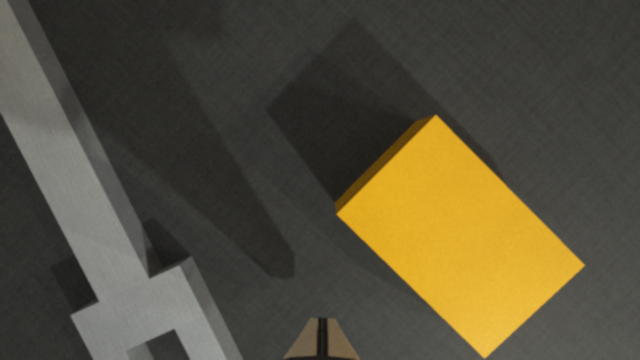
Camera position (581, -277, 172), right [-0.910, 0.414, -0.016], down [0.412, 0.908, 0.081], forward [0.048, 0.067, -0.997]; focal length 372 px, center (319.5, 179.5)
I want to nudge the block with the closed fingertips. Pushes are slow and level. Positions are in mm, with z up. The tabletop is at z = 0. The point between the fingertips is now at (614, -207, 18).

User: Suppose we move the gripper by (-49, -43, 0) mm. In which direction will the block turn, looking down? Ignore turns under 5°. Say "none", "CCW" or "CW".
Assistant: CW
